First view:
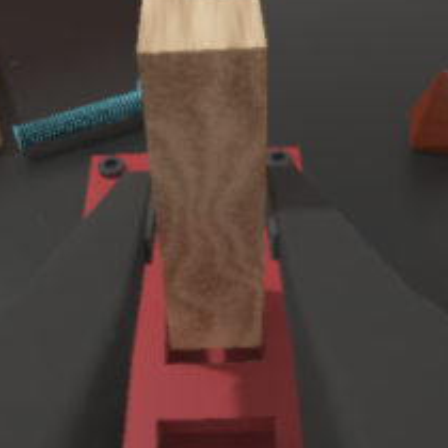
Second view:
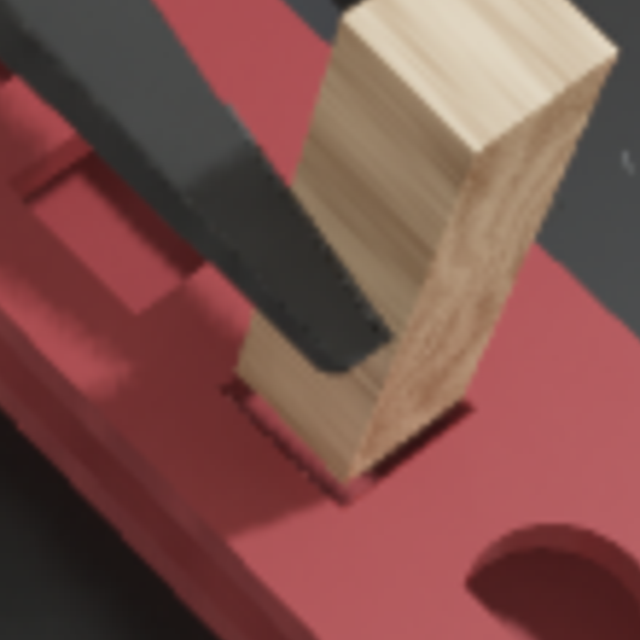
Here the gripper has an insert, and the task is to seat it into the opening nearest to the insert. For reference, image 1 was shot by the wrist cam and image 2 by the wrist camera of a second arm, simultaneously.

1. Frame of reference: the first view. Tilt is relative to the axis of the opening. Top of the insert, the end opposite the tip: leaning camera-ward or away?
Away
